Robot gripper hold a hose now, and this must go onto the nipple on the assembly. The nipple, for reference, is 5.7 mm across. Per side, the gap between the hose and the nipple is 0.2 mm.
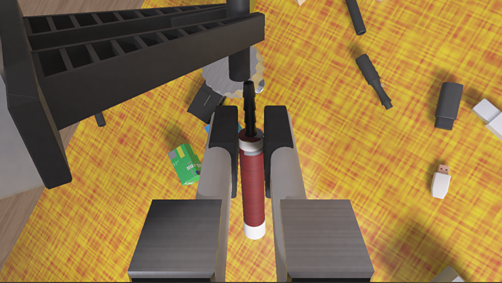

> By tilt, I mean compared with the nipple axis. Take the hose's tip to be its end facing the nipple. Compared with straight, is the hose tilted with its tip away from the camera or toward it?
It's tilted with its tip toward the camera.
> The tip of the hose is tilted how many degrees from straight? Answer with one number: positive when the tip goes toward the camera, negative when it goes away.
+5°
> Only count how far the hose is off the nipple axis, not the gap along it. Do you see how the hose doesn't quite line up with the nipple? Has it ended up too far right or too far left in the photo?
It's ended up too far left.
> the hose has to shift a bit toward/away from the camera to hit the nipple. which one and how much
toward, 2 mm
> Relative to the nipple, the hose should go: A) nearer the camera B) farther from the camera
A
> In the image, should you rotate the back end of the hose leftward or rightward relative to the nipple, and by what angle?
Leftward, 2°
